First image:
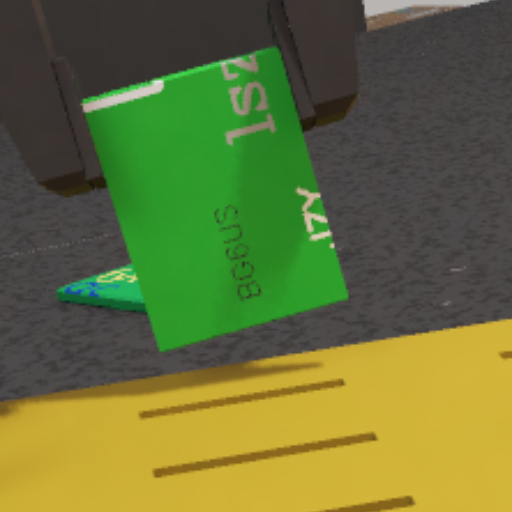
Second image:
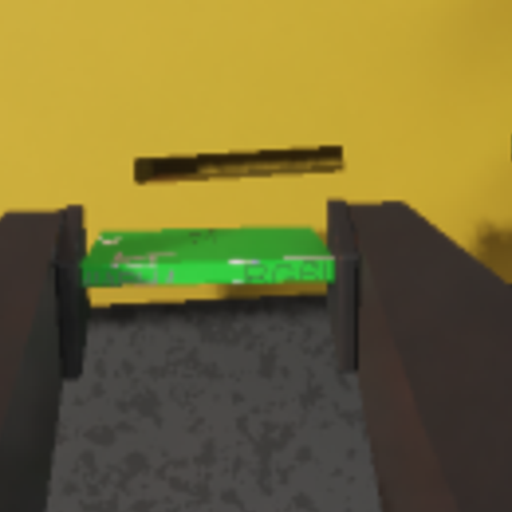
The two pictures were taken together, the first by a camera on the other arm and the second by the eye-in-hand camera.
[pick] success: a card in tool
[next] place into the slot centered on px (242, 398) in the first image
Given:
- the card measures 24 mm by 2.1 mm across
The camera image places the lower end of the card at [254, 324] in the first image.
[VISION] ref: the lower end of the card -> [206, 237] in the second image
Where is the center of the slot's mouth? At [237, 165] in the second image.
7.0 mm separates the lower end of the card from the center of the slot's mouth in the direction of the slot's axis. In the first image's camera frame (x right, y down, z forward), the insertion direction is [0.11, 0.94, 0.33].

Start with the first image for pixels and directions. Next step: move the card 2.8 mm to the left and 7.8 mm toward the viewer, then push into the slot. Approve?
Not yet. Swing the card's back end 7.9° to the right, pivoting on its leading end. Turn it 2.8° anticlockwise, as seen from its back end. Then make that move, and slide it straight in.
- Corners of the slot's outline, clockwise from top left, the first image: [138, 412], [342, 378], [346, 385], [140, 419]
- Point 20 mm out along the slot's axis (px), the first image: [218, 238]
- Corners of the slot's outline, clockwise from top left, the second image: [133, 158], [342, 145], [344, 171], [135, 184]
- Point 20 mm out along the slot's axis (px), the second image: [216, 178]
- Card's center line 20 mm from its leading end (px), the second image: [207, 258]
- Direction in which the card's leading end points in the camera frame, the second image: [-0.02, -0.11, 0.99]
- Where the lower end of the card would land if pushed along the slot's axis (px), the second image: [214, 230]
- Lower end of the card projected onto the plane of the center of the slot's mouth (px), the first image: [262, 377]

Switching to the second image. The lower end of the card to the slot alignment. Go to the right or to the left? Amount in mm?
2.8 mm right

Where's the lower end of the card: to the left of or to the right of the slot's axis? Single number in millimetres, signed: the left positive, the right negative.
2.8

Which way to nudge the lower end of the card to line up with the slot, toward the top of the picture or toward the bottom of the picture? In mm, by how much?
7.8 mm up

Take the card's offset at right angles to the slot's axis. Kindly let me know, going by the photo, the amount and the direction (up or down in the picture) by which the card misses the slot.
Down, 7.8 mm

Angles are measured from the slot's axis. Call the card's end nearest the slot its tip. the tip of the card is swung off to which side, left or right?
left

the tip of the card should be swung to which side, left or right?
right
